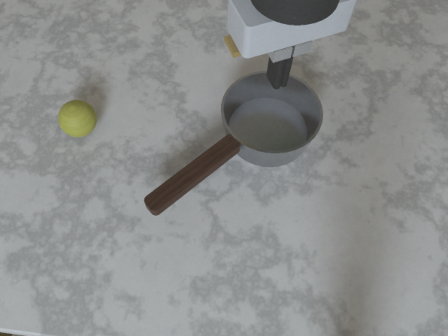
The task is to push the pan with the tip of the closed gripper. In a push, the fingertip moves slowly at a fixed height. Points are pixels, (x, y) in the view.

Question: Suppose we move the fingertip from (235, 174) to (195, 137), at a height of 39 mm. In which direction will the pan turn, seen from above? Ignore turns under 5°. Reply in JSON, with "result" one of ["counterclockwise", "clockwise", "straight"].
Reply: {"result": "clockwise"}
